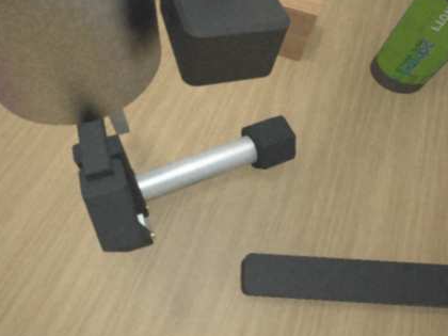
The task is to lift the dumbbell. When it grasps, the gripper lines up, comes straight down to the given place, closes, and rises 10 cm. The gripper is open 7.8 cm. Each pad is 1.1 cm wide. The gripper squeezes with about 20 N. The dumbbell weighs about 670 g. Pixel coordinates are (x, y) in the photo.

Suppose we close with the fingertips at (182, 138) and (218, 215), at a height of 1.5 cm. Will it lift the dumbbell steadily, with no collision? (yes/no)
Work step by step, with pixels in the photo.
Way in: clear.
The fingers overlap it by 1.6 cm from their tips.
Width at the pads: 2.3 cm
Once gripped, the pads press on it head-on.
Weight: about 670 g
Center of mass: (197, 168), 0.1 cm horizontally from the middle of where it's gripped
The pads can hold that.
Answer: yes
